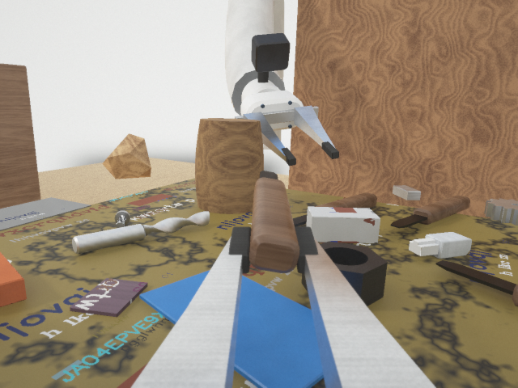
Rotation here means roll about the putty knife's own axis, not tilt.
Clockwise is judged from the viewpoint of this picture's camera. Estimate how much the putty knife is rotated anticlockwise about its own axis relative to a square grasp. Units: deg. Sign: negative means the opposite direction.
-10

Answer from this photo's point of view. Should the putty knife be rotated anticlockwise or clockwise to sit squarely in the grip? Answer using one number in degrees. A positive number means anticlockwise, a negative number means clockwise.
+10

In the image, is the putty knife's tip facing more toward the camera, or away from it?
Away
